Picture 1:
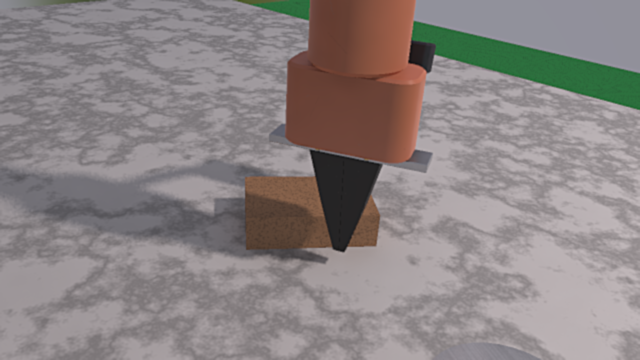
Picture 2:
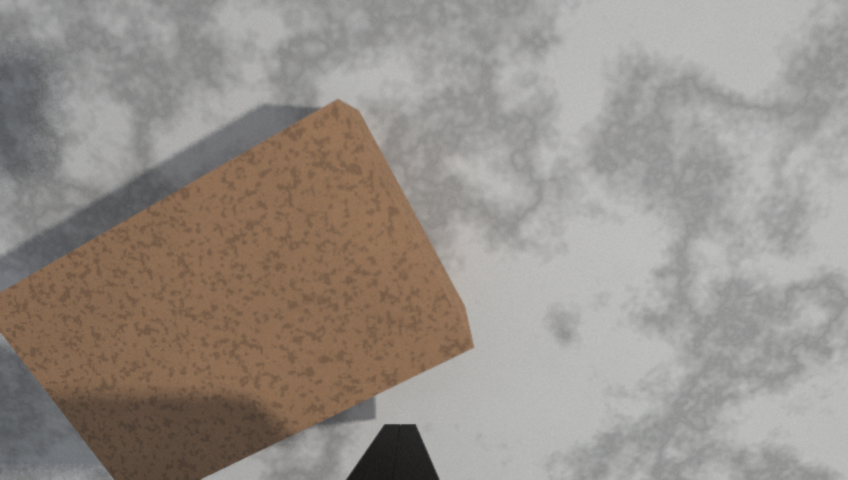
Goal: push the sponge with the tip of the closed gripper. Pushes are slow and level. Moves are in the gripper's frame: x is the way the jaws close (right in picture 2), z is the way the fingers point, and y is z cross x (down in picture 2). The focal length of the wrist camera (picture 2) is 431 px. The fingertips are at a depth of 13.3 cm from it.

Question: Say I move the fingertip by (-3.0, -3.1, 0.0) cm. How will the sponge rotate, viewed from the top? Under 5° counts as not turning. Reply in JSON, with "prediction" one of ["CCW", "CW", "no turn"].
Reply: {"prediction": "no turn"}
